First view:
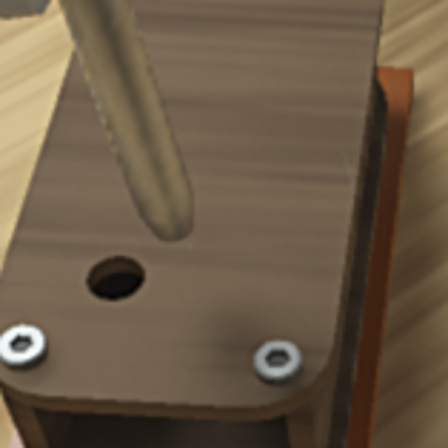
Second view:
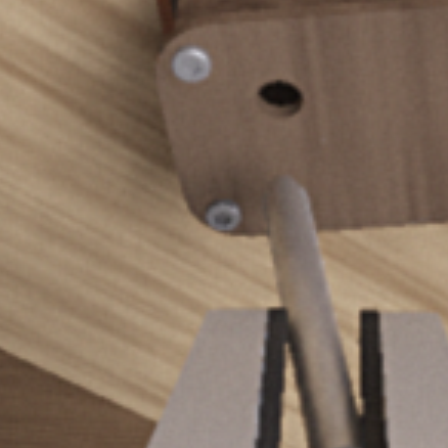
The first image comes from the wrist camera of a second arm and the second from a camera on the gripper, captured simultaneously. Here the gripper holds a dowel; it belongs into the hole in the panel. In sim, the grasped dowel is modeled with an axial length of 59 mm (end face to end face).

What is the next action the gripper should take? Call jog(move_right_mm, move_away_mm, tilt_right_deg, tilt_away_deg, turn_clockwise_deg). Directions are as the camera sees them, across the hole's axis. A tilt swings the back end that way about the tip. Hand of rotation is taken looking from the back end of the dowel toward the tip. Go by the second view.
jog(-1.0, -8.2, -8, 11, 0)
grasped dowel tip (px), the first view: [175, 230]
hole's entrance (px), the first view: [115, 278]
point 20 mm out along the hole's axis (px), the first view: [79, 151]
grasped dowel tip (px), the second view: [281, 187]
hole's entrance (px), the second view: [279, 99]
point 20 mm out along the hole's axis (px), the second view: [274, 193]
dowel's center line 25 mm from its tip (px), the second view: [303, 288]
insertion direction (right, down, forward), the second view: [-0.02, -0.69, 0.73]
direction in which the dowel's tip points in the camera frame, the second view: [-0.17, -0.54, 0.82]
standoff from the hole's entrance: 9 mm
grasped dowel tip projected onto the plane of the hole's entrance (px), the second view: [283, 145]
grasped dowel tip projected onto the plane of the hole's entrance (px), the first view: [187, 285]
